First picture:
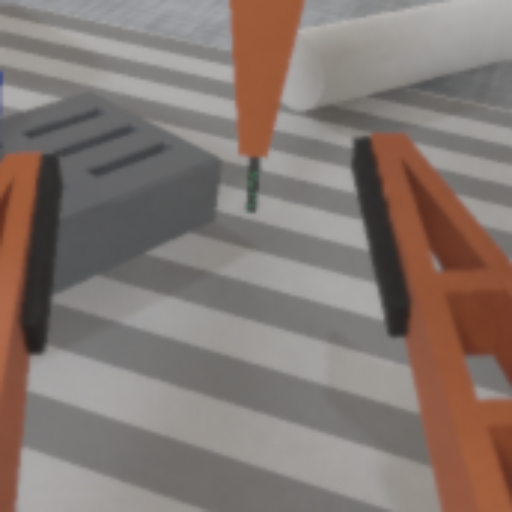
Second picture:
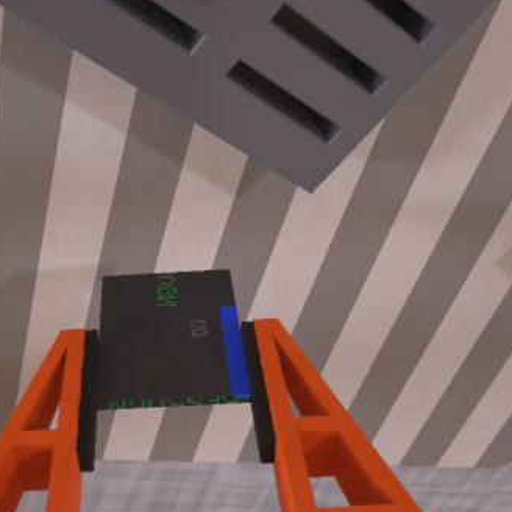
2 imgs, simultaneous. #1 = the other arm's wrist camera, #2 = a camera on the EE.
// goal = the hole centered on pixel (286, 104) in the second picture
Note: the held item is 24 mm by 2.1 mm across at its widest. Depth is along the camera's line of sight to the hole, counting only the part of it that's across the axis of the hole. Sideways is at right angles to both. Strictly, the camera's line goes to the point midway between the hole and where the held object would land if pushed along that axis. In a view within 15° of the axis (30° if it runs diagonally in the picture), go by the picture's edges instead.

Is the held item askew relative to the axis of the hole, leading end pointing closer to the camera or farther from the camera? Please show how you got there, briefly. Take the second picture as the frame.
Leading end at (166, 276)
30 mm back along its center line: (172, 393)
If it were straight, that would be at (195, 398)
The difference has a component of 11.2 px closer to the camera
At about 4.27 px/mm, that's 11.2 / 4.27 = 2.6 mm
Its tail end leans asin(2.6 / 30) = 5° that way, so its leading end points farther from the camera
Answer: Farther
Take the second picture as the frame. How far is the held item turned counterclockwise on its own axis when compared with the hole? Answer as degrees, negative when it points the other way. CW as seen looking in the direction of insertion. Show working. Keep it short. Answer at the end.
Across its leading end, its midline runs from (102, 279) to (229, 272)
Matched to the hole, that would run from (113, 246) to (215, 304)
So it's rolled about 39° counterclockwise
Answer: 39
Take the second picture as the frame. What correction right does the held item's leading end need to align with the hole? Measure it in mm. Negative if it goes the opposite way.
32.0
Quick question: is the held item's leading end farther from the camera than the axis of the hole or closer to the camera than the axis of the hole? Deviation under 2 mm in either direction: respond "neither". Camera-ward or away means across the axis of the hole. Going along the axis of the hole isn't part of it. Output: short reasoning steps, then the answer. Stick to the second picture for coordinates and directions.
The second picture: leading end at (166, 276), hole at (286, 104)
The first picture: leading end at (252, 179), hole at (131, 157)
Let g be the gap along the axis, d the offset away from the second picture's camera, and s the offset to the right in the second picture
s ≈ -32.0 mm
In the second picture it looks 15.9 mm out along the axis: 0.54 g + 0.82 d + 0.17 s = 15.9
In the first picture it looks -2.1 mm out along the axis: 0.89 g + 0.11 d + 0.44 s = -2.1
Solving: g = 11.2 mm, d = 18.7 mm
Answer: Farther
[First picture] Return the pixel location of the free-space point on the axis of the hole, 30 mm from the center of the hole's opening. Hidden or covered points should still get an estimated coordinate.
(143, 40)
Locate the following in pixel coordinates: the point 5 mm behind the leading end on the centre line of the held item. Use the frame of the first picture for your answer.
(253, 159)
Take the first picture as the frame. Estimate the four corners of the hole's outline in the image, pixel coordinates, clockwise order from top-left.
(86, 169), (163, 141), (174, 146), (97, 176)
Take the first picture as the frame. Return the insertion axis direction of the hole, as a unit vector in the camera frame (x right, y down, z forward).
[-0.10, 0.94, 0.33]
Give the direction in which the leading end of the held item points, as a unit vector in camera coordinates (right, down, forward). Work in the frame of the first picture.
[-0.03, 0.90, 0.43]
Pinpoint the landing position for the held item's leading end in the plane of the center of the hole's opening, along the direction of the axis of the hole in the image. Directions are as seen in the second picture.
(157, 240)
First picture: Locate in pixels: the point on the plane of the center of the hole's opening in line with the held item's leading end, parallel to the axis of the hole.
(245, 225)
